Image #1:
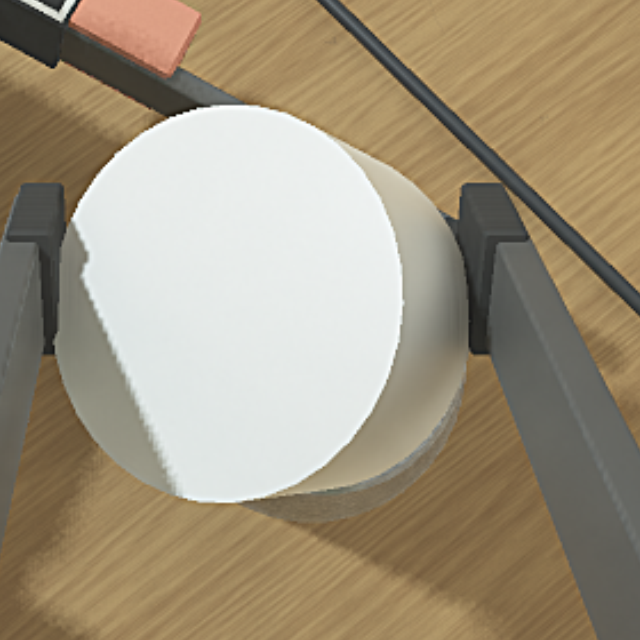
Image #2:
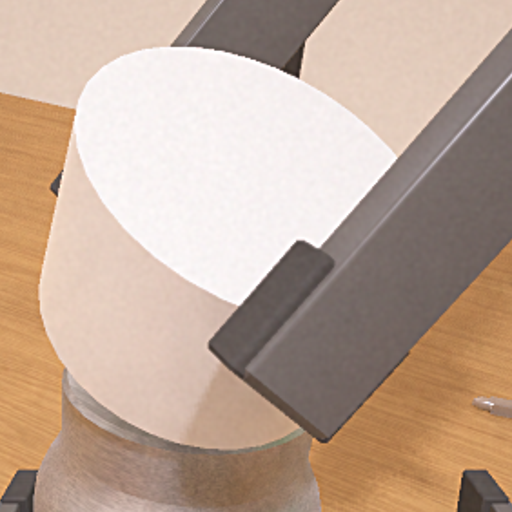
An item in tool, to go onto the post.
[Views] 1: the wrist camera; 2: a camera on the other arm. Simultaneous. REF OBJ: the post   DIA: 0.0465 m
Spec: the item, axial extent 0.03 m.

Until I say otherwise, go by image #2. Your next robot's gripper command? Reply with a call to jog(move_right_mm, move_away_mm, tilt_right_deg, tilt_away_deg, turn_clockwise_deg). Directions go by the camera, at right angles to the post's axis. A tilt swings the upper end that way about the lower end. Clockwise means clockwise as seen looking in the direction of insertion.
jog(1.0, 4.4, -14, 24, 0)
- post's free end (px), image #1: (321, 342)
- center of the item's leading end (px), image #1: (306, 313)
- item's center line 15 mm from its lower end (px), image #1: (263, 305)
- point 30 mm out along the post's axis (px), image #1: (342, 321)
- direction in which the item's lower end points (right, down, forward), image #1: [0.47, 0.21, 0.86]
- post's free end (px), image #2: (193, 377)
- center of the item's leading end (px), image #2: (195, 316)
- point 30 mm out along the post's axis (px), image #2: (213, 210)
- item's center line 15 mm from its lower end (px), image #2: (227, 252)
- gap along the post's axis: 14 mm
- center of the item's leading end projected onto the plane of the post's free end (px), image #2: (186, 388)
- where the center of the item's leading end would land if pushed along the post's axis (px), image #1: (299, 324)
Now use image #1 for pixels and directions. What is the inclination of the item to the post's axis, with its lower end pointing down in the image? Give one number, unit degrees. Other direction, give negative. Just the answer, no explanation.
-2
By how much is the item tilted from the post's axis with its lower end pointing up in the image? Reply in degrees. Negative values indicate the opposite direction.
2
